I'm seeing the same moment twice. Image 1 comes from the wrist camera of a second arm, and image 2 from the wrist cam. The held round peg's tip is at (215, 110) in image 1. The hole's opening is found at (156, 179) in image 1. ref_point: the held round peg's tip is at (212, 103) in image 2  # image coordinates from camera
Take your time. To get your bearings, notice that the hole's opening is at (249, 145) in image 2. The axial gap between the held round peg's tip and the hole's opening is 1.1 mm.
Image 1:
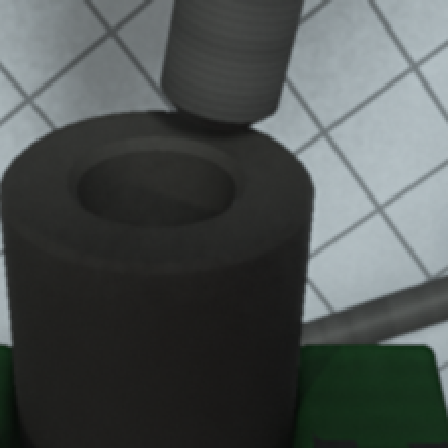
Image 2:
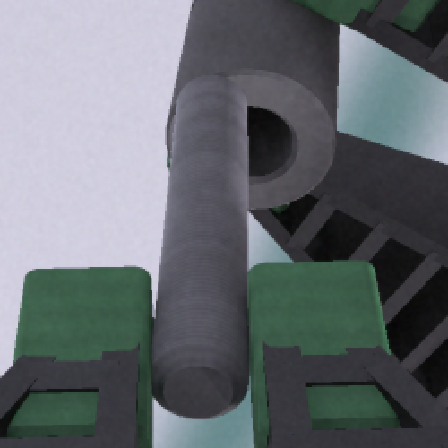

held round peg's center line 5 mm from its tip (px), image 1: (234, 23)
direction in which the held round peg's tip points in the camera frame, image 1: [-0.16, 0.72, 0.67]
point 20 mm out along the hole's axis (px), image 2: (232, 285)
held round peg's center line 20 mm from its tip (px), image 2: (206, 215)
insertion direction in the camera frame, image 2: [0.11, -0.75, 0.66]
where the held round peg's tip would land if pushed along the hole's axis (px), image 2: (213, 96)
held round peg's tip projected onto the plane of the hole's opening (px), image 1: (215, 129)
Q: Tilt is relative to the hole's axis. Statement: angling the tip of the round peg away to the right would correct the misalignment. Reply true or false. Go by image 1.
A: true
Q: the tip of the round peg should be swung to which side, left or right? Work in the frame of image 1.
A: right
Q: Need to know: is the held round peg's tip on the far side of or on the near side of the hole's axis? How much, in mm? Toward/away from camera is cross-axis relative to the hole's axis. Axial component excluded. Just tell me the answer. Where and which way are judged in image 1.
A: far side, 5.8 mm
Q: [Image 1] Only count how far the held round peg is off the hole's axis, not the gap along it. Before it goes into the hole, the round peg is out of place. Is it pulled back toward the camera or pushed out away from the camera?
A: Pushed out
